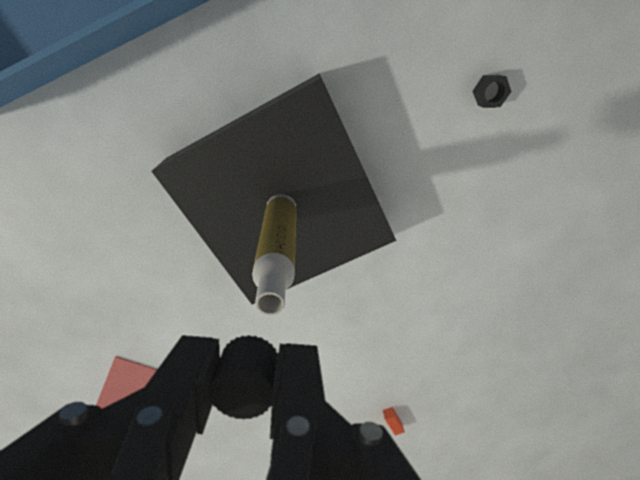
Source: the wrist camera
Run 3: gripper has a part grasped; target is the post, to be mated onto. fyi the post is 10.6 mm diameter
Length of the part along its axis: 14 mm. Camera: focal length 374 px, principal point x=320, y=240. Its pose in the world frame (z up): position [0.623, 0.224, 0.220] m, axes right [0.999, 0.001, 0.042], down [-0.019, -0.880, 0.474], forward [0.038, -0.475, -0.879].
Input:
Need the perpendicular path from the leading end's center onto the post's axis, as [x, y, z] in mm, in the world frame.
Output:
[3.6, -1.0, 0.0]
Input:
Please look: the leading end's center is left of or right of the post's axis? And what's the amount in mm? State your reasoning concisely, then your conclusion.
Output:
Leading end at x=250, y=358, post at x=269, y=304
Gap along the axis ≈ 26.9 mm
Pushed straight on, it lands at x=259, y=302
Its miss has a component of 10.5 px left
Scale that way ≈ 2.81 px/mm
Offset = 10.5 / 2.81 = 3.7 mm
So: left, 3.7 mm
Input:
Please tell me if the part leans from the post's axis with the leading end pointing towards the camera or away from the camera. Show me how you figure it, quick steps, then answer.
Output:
If it were straight, the part would be seen about 46° from end-on
It's seen about 41° from end-on
Its rear end leans 46 - 41 = 5° towards the camera, so its leading end points away from the camera
So: away
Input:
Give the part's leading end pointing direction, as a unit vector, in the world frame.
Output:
[0.04, -0.11, -0.99]
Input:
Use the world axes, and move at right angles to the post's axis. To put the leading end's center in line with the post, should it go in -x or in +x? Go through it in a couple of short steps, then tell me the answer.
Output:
Move right ≈ 3.7 mm, along [0.98, -0.18, 0.00]
Move away from the camera ≈ 0.4 mm, along [-0.18, -0.98, 0.00]
x: 3.7 × 0.98 + 0.4 × -0.18 = 3.6 mm
So: +x
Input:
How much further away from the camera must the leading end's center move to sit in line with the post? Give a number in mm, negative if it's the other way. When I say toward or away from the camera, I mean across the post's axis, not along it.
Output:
+0.4
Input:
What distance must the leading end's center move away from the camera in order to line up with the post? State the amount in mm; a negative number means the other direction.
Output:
+0.4
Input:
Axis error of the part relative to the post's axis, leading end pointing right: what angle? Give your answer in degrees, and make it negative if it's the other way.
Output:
+3
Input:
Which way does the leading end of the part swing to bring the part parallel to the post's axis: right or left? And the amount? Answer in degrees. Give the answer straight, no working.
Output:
left, 3°
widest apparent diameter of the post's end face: 30 px
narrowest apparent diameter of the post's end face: 23 px
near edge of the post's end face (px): x=271, y=292
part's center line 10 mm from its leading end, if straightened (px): x=246, y=386
